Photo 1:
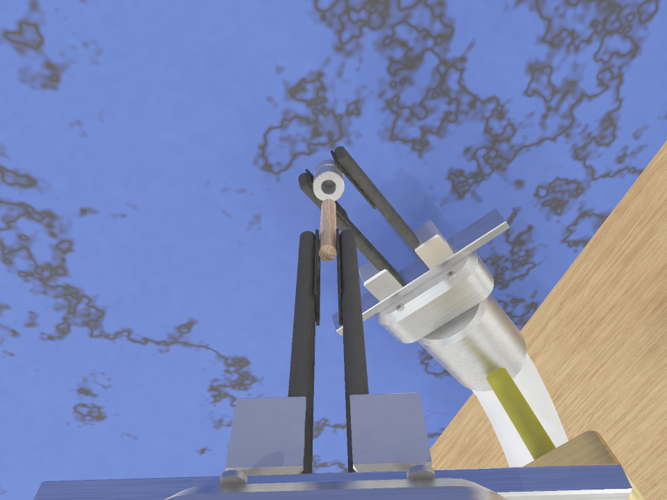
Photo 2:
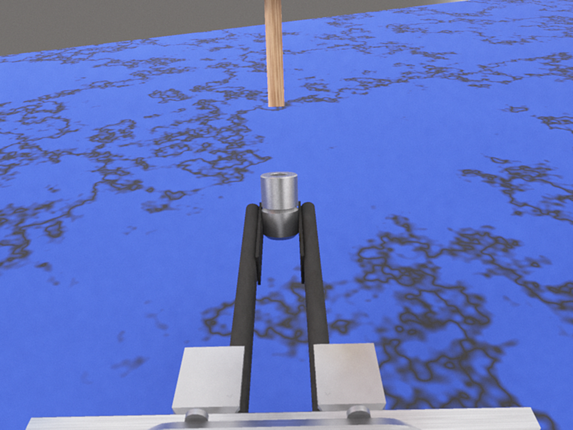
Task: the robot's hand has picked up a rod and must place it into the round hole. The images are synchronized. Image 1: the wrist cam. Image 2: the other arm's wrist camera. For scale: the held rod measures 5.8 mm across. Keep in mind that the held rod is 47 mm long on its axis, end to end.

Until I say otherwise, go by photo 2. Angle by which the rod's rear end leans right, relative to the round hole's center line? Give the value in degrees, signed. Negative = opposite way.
0
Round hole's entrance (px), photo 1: (328, 187)
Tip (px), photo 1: (328, 205)
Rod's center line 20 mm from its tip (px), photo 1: (328, 223)
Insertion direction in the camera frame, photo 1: [0.00, -0.40, 0.92]
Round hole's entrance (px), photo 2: (278, 174)
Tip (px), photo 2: (276, 106)
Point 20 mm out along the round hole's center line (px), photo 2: (276, 119)
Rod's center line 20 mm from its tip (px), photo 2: (274, 47)
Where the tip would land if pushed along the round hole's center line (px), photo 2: (278, 174)
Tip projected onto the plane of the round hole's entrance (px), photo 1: (329, 187)
